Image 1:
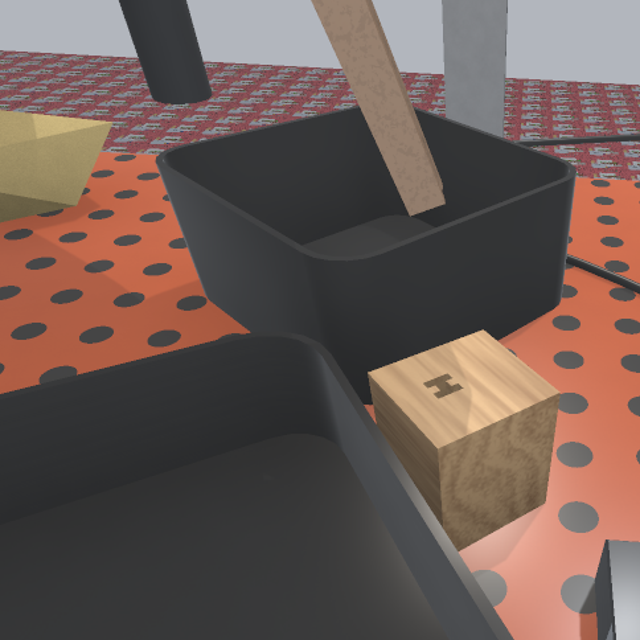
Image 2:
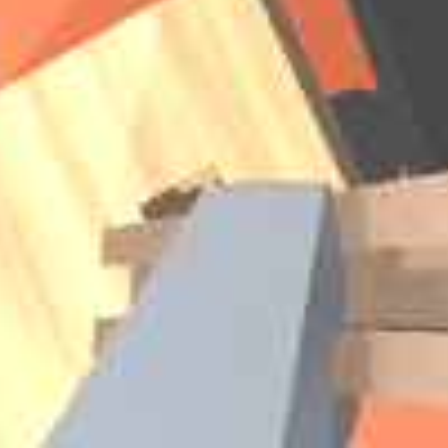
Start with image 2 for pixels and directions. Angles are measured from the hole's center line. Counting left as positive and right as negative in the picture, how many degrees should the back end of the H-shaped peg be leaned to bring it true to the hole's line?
19°

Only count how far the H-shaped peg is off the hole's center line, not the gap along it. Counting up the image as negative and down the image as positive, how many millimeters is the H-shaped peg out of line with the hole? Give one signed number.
-2.0 mm

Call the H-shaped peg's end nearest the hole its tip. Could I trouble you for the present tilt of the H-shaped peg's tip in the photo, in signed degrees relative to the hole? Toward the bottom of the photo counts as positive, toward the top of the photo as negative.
+8°

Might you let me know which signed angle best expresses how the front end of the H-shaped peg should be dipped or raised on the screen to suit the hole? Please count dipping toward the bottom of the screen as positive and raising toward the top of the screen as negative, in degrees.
-8°

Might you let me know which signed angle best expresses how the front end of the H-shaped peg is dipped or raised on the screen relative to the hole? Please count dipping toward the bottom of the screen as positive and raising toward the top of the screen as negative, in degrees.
+8°

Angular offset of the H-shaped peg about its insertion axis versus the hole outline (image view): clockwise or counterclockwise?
clockwise

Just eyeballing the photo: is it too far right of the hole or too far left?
It's too far right.
